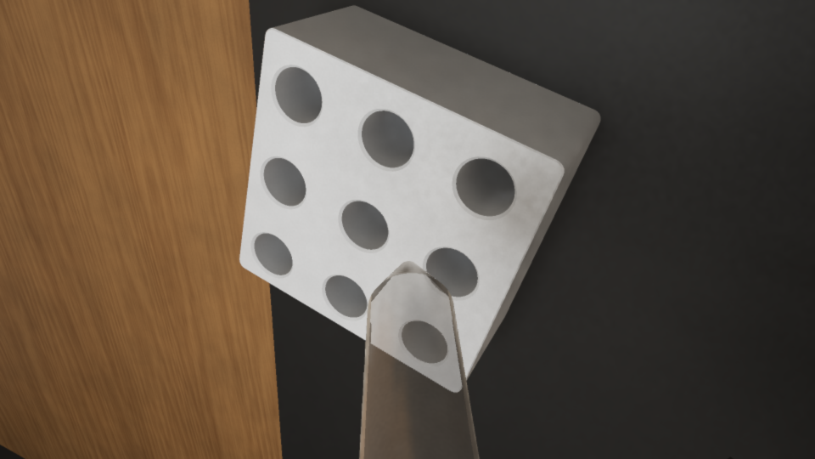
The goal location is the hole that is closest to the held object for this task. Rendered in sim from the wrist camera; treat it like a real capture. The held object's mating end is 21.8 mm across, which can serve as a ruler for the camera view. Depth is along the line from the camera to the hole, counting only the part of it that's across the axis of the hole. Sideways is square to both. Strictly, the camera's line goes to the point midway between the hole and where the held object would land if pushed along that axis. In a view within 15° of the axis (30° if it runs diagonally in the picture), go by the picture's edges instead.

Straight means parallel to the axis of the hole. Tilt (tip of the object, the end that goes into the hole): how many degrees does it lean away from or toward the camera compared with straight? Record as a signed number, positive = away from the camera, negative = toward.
19°

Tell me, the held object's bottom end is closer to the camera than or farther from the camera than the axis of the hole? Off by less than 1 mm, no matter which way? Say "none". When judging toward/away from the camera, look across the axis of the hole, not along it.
none

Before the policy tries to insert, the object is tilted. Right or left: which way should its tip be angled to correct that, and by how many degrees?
Right, 22 degrees

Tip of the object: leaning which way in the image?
Left

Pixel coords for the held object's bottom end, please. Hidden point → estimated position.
(408, 269)

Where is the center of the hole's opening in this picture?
(483, 189)

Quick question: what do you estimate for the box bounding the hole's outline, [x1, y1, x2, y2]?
[454, 159, 513, 217]

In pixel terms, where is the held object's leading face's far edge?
(403, 276)

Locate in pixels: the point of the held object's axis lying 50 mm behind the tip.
(415, 395)

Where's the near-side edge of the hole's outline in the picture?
(502, 168)

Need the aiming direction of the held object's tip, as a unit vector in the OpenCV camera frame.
[-0.03, -0.46, 0.89]

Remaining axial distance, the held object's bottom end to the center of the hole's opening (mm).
60 mm

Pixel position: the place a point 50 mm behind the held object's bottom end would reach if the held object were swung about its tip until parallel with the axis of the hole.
(303, 381)

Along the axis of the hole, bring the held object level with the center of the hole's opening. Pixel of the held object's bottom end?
(483, 188)

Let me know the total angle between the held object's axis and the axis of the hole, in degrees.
29°
